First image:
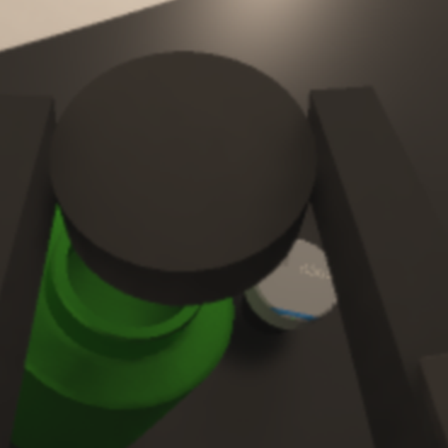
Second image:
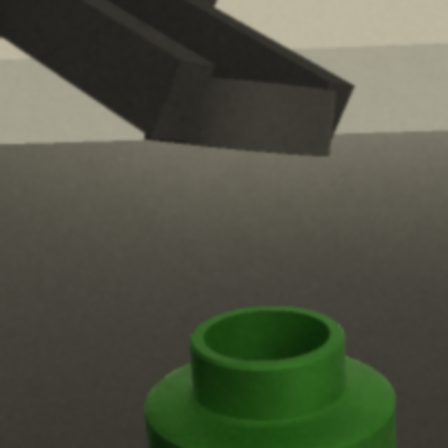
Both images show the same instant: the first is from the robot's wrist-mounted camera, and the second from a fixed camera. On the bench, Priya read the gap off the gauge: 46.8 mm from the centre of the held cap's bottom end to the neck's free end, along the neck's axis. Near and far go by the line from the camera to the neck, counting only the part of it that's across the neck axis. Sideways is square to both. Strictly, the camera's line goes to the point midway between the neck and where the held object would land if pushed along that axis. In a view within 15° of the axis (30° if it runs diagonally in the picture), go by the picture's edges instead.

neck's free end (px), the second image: [266, 334]
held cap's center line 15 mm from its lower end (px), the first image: [183, 151]
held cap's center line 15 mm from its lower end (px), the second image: [242, 85]
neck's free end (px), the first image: [131, 268]
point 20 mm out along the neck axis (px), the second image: [263, 258]
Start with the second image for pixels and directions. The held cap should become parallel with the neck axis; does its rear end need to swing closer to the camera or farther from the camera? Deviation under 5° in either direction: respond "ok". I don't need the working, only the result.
closer
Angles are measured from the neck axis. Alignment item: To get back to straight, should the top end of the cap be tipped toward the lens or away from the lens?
The top end should be tipped 14° toward the lens.
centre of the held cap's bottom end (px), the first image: [183, 195]
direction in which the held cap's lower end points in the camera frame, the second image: [-0.09, 0.99, 0.06]
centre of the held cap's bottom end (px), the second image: [236, 147]
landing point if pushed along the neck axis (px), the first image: [128, 294]
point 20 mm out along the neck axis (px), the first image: [151, 230]
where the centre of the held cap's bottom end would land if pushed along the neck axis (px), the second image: [245, 327]
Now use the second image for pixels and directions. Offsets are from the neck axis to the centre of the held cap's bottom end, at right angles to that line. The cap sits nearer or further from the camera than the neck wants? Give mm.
Further, 5 mm.
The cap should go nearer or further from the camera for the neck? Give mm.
Nearer, 5 mm.
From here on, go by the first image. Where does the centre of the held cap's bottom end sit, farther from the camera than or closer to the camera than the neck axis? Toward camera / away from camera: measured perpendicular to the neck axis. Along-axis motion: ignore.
closer
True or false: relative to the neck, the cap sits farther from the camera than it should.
False
